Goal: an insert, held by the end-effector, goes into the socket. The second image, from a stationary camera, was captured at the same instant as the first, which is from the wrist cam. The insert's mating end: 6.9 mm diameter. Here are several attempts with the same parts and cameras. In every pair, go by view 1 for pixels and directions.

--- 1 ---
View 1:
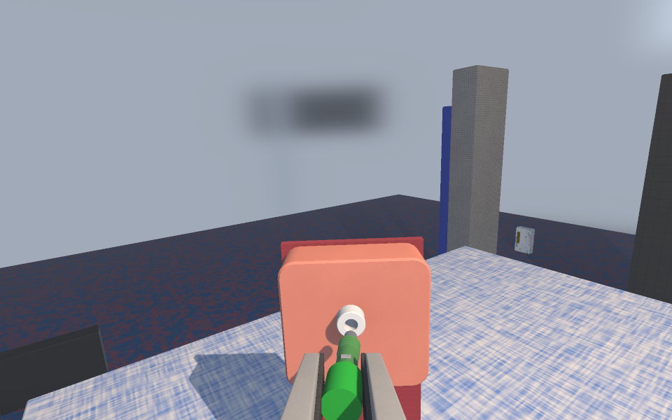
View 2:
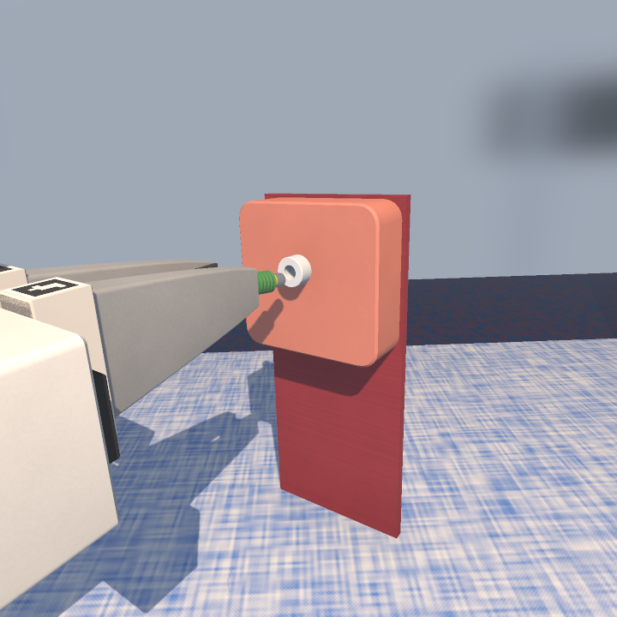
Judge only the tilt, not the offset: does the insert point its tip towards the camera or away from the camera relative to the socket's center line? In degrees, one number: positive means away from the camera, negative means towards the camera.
5
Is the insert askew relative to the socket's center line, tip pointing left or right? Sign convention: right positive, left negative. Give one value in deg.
5
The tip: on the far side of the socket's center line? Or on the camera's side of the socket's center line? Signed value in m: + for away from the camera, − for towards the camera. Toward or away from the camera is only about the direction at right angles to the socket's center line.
0.0022
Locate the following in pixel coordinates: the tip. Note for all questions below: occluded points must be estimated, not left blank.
[350, 336]
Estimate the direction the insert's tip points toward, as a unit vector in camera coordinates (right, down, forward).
[0.11, -0.14, 0.98]

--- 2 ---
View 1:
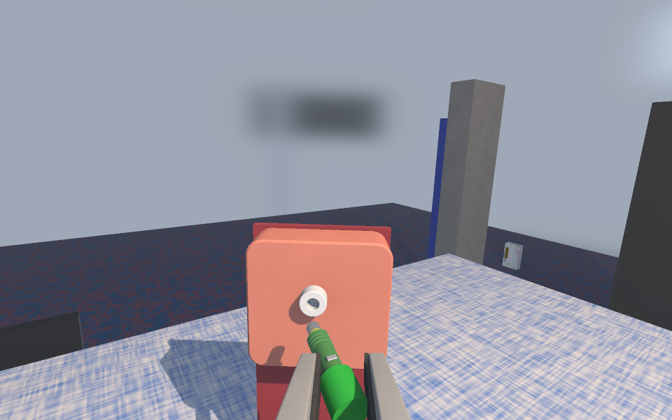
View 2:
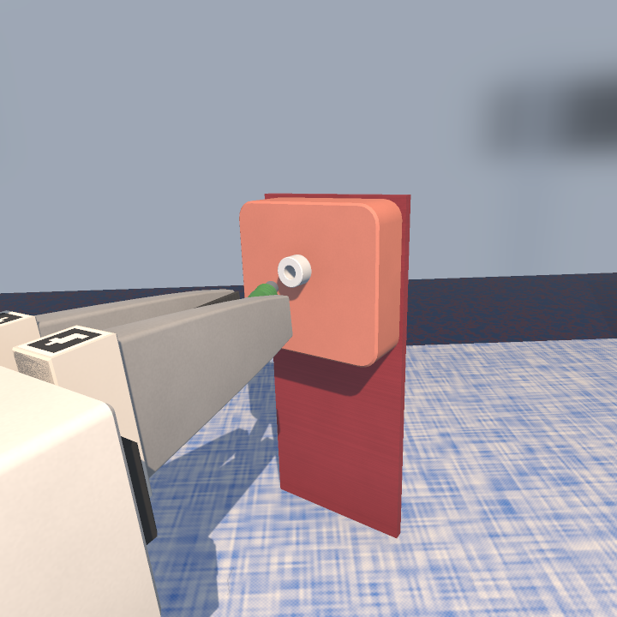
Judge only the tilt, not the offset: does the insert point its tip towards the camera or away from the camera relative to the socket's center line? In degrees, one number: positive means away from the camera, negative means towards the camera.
-5
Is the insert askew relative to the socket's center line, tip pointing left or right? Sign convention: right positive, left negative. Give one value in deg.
-22
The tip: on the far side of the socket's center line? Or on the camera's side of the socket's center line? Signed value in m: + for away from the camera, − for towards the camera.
0.0037
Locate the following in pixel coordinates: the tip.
[312, 326]
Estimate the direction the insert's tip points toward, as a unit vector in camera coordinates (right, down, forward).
[-0.35, -0.33, 0.88]

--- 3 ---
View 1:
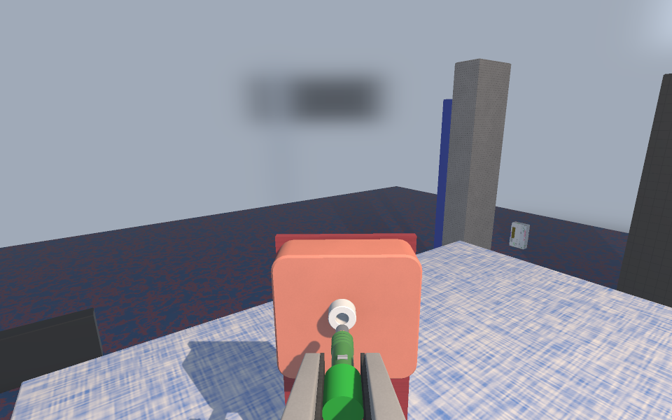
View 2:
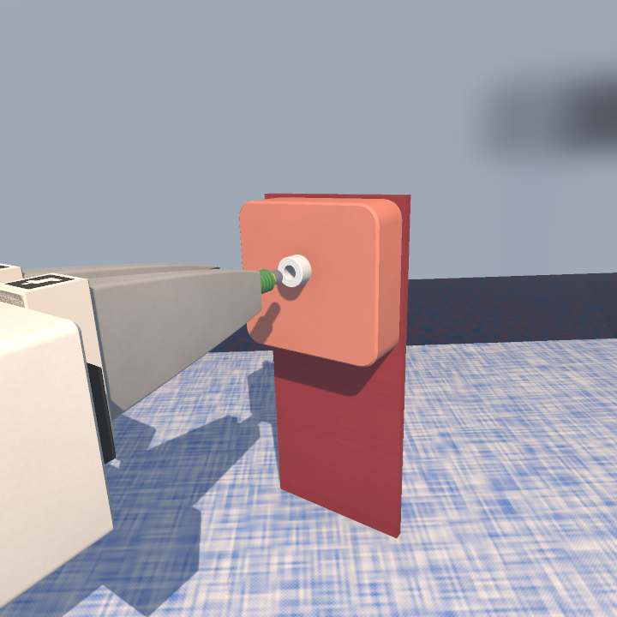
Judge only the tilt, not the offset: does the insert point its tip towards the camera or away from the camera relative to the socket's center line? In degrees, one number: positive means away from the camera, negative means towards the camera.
0
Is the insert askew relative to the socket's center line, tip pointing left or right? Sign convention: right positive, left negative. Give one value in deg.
0
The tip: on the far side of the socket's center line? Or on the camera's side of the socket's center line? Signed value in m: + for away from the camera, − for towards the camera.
0.0000
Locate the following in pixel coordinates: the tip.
[342, 329]
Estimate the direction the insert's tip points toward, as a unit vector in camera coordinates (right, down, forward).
[0.01, -0.25, 0.97]

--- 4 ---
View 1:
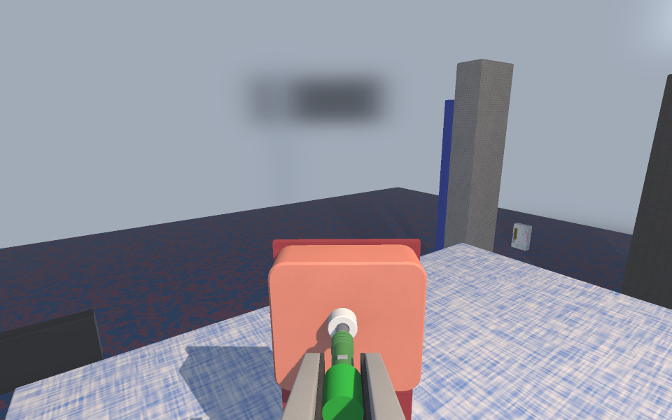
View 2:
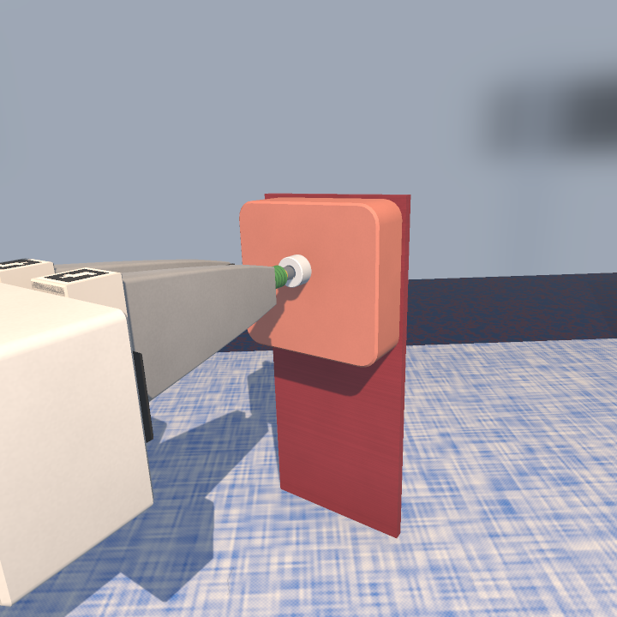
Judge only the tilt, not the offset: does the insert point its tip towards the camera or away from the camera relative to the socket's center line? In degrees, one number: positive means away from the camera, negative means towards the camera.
0
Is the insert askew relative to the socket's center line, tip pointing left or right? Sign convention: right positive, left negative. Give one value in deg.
0
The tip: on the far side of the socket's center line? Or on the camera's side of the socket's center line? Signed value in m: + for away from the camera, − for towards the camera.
0.0000
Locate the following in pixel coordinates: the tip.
[342, 329]
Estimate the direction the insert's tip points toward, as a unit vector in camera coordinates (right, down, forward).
[0.01, -0.25, 0.97]

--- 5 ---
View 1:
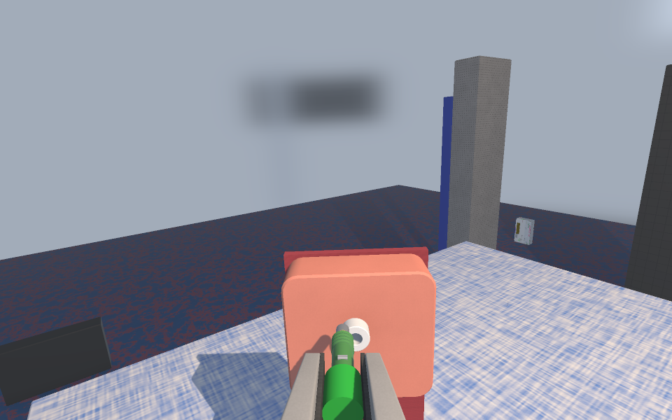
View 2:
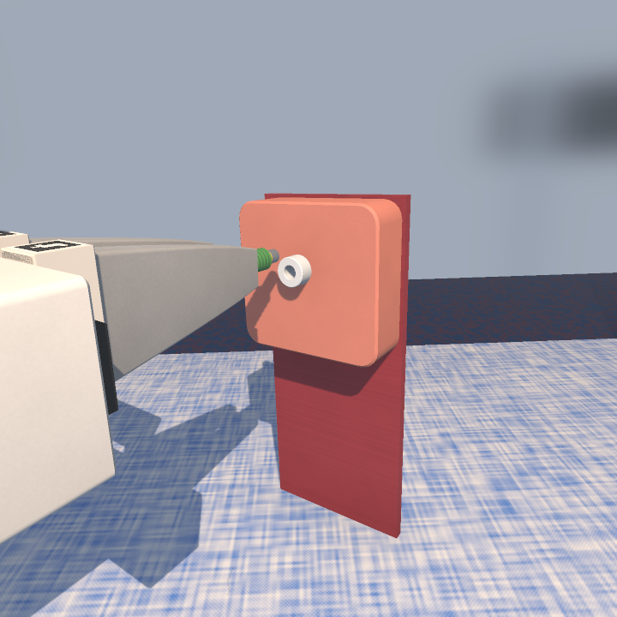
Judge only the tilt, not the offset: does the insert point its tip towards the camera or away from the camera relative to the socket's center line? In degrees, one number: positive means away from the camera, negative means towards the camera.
-1
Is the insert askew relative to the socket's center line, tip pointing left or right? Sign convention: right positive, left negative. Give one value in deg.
0
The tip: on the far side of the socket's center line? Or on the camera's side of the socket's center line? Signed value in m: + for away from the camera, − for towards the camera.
-0.0087
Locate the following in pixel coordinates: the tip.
[342, 329]
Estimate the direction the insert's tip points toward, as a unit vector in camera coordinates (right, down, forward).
[0.02, -0.26, 0.96]

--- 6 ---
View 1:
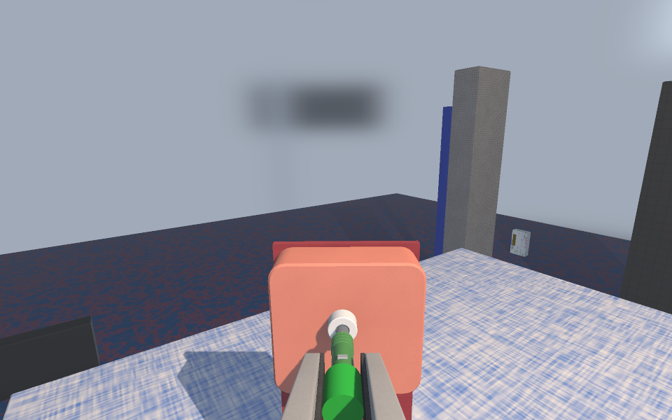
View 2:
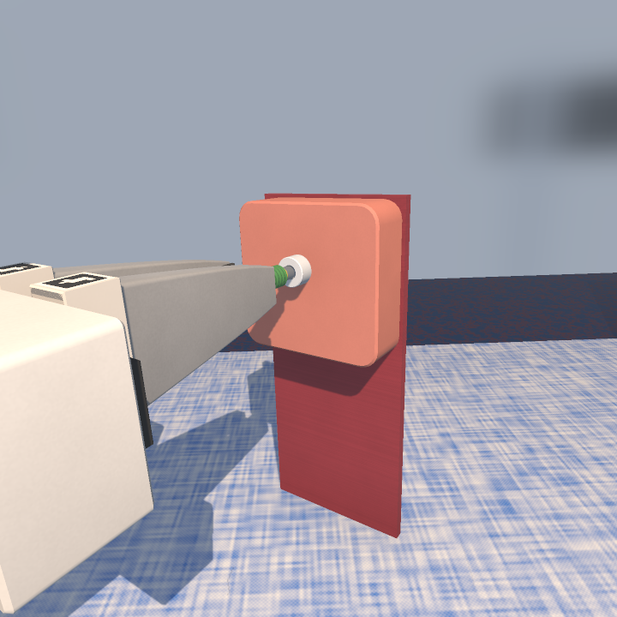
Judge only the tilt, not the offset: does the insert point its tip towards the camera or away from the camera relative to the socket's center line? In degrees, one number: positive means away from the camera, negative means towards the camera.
0
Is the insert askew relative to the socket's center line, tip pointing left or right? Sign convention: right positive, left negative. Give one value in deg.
0
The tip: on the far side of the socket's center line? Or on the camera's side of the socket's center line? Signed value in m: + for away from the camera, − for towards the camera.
-0.0001
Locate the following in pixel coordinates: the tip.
[342, 330]
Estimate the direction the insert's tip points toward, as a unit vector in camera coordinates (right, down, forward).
[0.01, -0.23, 0.97]
